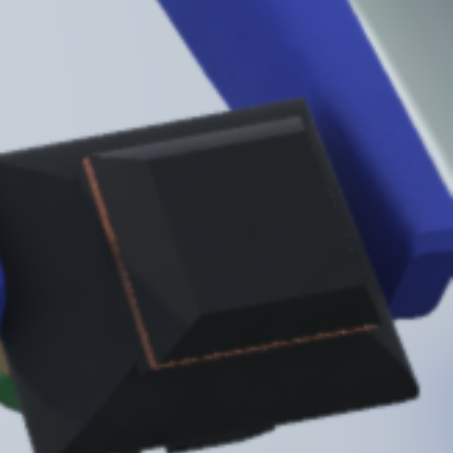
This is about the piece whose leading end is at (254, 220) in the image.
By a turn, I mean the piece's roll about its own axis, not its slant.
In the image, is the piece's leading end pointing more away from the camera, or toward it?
Toward

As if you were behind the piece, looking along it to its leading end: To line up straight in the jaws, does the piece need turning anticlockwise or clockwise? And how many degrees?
6° anticlockwise
